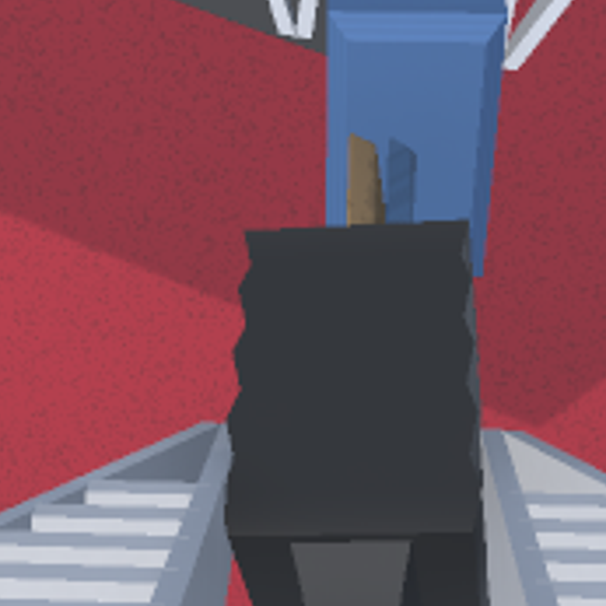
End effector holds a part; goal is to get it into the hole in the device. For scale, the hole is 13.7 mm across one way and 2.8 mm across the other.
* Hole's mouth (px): x=400, y=192
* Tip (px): x=368, y=178
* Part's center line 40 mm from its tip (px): x=362, y=575
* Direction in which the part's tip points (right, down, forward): [0.05, -0.73, 0.68]
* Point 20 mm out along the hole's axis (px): x=404, y=340
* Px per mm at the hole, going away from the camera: 7.7
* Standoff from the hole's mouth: 3.5 mm
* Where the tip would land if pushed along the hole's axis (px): x=369, y=154

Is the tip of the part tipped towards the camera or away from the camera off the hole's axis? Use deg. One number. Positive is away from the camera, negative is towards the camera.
-9

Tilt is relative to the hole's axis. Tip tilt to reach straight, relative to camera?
9° away from the camera.

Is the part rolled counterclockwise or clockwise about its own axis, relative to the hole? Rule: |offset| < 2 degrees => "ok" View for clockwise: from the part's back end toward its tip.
Counterclockwise

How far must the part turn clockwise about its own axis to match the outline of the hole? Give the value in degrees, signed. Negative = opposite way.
+7

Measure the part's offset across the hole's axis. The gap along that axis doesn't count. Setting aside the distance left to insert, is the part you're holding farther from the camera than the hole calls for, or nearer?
Nearer

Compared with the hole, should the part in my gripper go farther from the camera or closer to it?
It should go farther from the camera.
